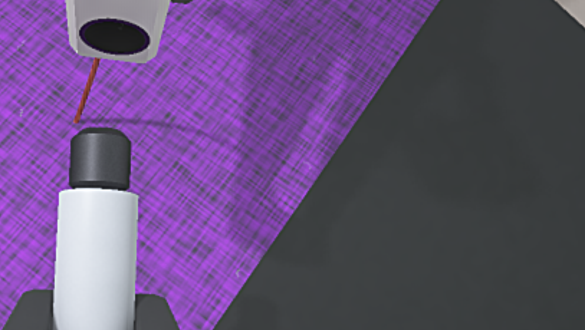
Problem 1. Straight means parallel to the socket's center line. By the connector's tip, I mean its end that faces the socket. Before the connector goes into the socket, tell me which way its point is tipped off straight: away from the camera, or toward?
Toward

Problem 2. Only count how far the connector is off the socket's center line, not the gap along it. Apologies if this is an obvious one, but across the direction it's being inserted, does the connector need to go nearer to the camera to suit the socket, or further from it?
nearer

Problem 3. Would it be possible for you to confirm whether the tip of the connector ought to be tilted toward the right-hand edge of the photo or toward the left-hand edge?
It ought to be tilted toward the right-hand edge.

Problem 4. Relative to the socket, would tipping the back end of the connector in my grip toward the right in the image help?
No
